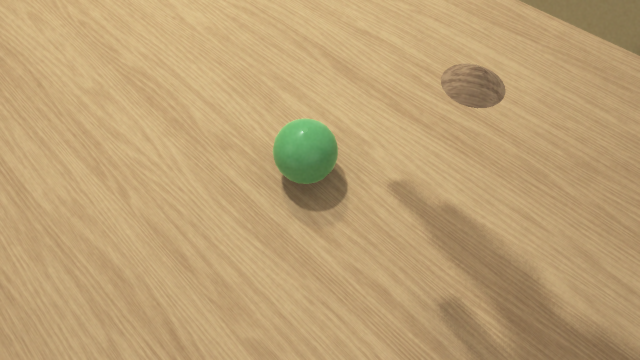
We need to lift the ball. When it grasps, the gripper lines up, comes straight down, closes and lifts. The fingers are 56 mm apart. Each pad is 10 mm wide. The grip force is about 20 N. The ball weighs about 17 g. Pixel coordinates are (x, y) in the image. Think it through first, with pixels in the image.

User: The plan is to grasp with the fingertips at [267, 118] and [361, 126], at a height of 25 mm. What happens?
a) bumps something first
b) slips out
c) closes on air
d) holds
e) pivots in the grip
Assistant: Way in: clear.
The fingers overlap it by 9 mm from their tips.
They meet a corner or a slope.
That's too steep for friction to hold.
Answer: b
